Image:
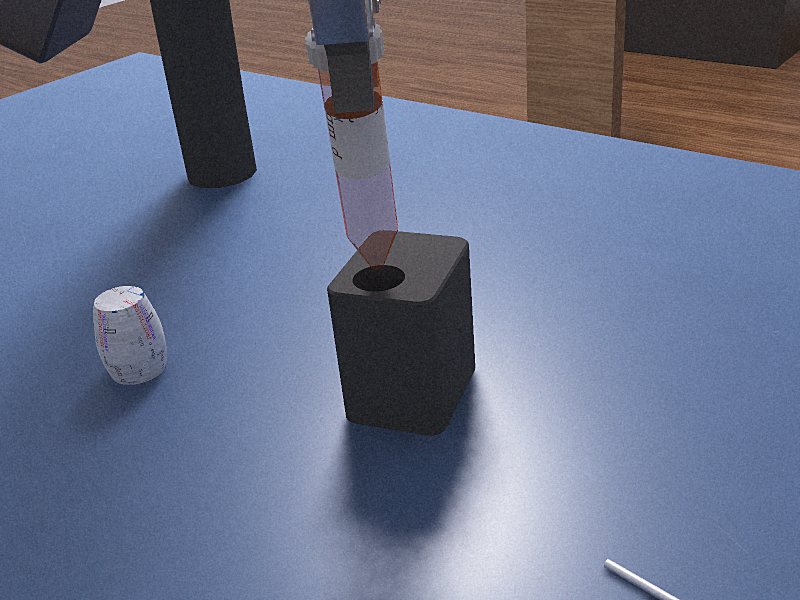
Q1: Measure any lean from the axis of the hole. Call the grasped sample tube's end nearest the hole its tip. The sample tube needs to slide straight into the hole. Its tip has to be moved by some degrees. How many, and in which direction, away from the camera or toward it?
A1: 11 degrees, toward the camera.

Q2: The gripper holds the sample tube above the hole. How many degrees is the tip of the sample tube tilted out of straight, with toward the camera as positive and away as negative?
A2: -11°
